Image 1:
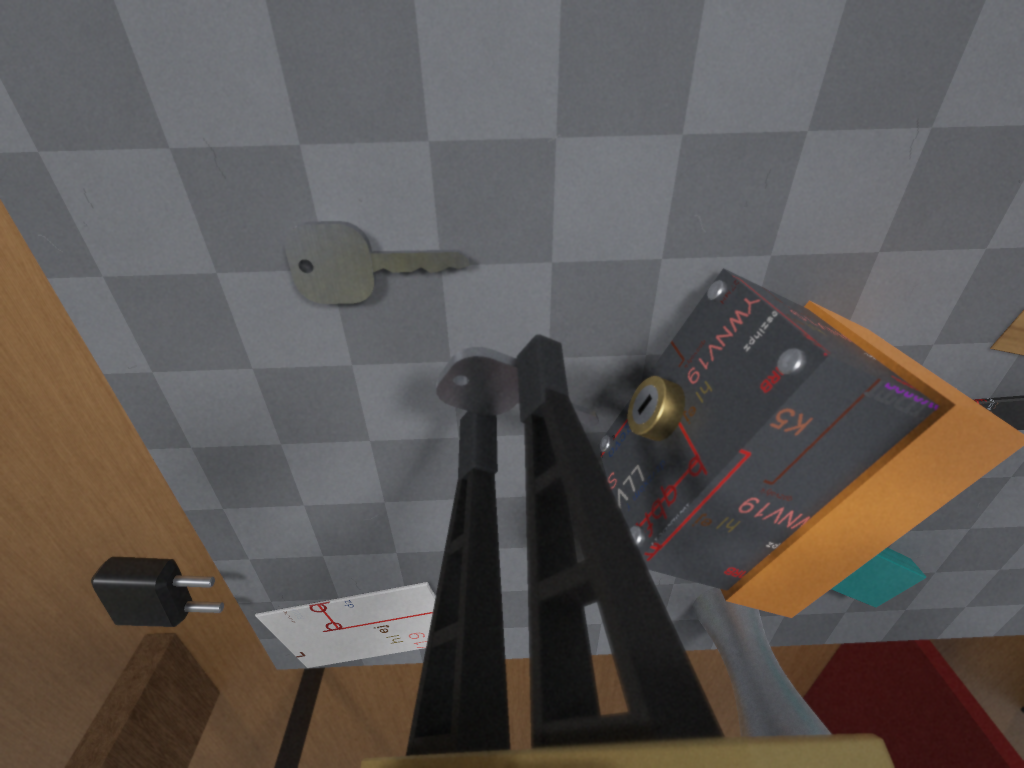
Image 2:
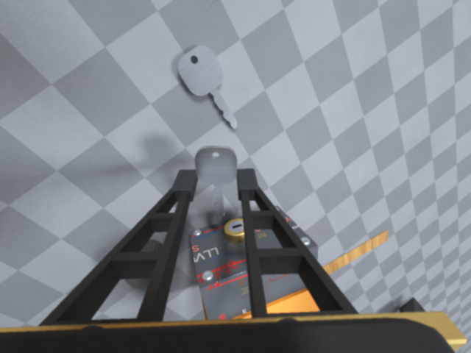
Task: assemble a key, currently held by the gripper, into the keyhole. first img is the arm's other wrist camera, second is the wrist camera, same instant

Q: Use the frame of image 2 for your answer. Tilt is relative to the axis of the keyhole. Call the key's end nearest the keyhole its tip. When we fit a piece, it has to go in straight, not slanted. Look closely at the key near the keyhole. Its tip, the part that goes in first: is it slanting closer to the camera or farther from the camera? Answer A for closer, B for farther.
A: B

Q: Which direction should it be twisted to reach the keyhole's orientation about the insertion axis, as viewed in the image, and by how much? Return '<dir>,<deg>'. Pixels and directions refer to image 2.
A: counterclockwise,16

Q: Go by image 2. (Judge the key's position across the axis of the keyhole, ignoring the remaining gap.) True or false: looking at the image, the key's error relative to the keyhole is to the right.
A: False

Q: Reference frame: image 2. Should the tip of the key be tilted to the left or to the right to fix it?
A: The tip should be tilted to the right.

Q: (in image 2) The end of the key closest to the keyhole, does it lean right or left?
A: It leans left.

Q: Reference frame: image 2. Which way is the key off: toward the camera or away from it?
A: Toward the camera, 2.0 mm.
